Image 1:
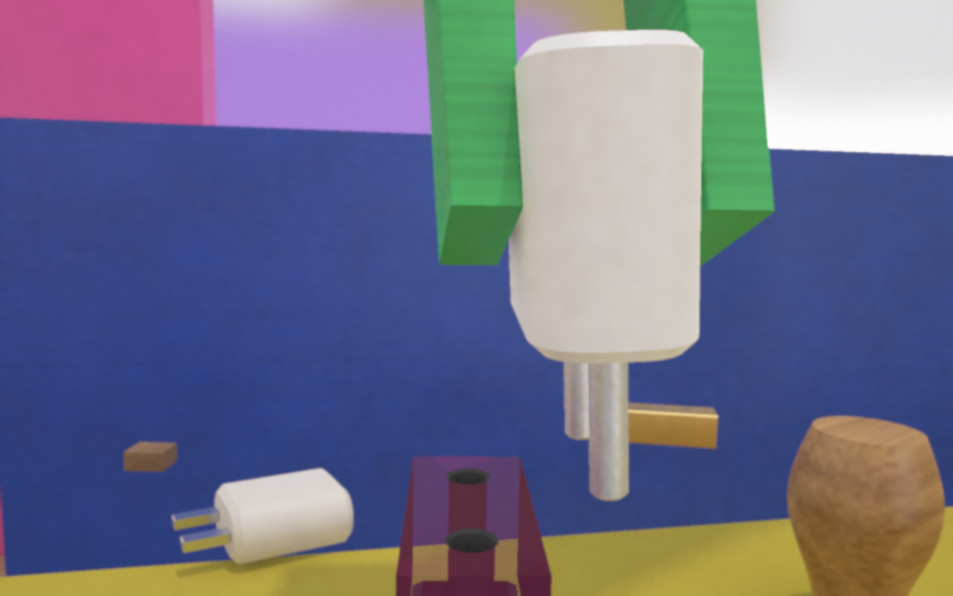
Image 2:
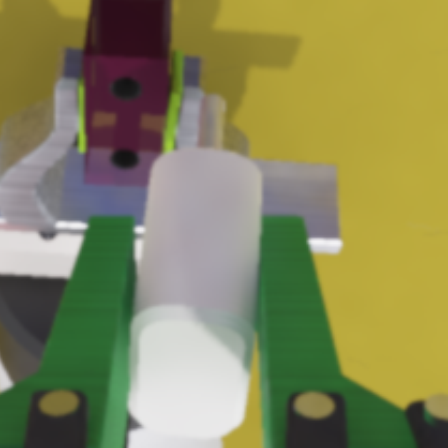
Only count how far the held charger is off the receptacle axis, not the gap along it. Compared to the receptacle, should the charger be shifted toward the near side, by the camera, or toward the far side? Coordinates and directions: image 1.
Toward the near side, 5 mm.

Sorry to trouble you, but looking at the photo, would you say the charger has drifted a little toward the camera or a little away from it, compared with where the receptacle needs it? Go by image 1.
away

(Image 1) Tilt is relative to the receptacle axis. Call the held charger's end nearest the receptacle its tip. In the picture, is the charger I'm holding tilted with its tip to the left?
No

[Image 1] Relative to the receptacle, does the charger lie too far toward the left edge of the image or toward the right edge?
It lies too far toward the right edge.

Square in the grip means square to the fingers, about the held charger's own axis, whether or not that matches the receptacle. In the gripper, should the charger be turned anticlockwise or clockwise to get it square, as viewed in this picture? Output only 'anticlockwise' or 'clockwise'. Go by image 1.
anticlockwise

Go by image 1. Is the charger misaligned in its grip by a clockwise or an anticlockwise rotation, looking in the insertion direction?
Clockwise

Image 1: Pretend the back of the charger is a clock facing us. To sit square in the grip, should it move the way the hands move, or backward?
It should move backward, 4°.

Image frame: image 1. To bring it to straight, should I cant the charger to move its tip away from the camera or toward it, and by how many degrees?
Tip toward the camera, 3°

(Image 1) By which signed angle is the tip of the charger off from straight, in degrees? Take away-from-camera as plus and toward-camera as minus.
+3°

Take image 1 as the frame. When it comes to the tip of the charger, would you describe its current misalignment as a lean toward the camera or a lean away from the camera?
Away
